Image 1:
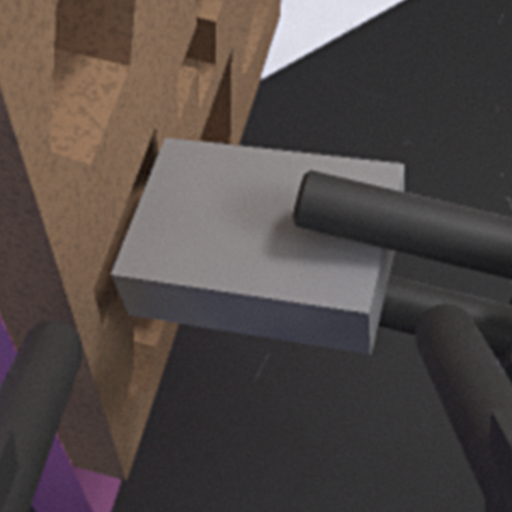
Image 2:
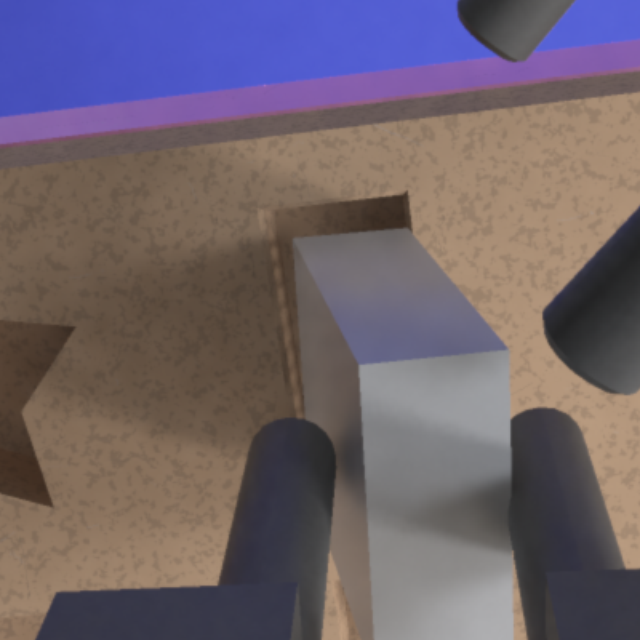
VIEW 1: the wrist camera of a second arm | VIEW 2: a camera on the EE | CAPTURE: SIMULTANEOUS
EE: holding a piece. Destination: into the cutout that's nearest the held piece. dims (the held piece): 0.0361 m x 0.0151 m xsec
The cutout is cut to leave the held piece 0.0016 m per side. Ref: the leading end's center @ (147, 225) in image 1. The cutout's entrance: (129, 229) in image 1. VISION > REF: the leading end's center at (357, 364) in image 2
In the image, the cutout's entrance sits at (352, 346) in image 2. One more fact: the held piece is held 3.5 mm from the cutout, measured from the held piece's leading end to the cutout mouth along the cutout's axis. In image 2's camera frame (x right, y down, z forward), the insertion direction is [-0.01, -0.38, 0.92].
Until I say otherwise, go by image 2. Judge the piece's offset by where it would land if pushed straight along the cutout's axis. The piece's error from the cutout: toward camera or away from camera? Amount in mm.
Away from camera, 1.4 mm.

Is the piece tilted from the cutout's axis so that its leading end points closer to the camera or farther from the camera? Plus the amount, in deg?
1.2 degrees farther

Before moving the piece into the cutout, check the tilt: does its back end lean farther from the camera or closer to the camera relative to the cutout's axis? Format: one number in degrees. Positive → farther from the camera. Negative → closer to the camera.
-1.2

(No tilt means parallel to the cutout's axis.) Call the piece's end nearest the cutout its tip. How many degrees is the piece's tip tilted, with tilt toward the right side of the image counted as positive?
-10.6°

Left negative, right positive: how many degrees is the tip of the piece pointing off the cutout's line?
-10.6°

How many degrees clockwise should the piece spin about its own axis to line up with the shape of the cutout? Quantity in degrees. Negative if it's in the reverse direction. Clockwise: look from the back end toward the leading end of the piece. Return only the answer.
-4.4

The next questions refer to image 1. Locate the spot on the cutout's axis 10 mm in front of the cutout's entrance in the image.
(174, 240)

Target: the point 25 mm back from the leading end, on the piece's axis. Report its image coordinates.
(260, 240)

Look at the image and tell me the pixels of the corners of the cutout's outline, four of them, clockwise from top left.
(154, 130), (159, 178), (104, 328), (94, 288)

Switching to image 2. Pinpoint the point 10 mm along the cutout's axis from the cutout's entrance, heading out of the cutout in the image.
(350, 370)

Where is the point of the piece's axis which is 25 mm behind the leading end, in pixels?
(392, 431)

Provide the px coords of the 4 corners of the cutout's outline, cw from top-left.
(263, 212), (402, 195), (435, 470), (306, 485)

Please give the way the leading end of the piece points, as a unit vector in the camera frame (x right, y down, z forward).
[-0.19, -0.37, 0.91]

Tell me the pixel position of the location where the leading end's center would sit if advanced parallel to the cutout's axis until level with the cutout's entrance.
(358, 356)

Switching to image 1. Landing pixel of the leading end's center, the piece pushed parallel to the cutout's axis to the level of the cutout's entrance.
(131, 221)

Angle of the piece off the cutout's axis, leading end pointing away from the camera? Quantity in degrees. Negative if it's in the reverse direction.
8.9
